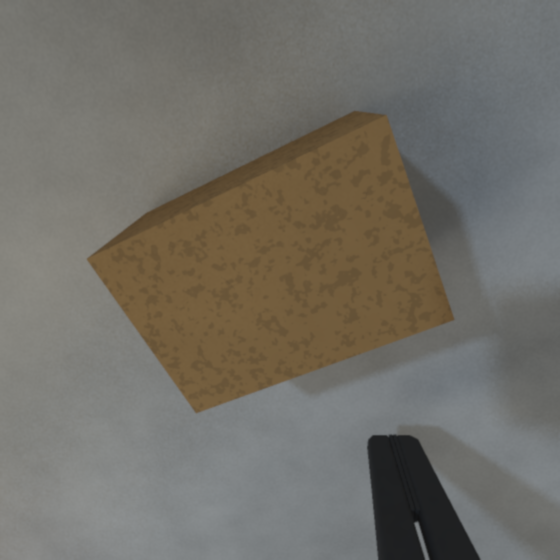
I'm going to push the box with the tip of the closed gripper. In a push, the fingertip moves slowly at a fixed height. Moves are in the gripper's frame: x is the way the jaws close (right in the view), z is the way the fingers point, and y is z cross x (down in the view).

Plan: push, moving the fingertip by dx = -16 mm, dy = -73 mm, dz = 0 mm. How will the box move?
It slides, and turns counterclockwise by about 40° (seen from above).

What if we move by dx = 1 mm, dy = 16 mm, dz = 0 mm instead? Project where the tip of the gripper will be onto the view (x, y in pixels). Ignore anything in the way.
(388, 476)

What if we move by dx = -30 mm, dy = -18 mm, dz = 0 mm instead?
(290, 390)
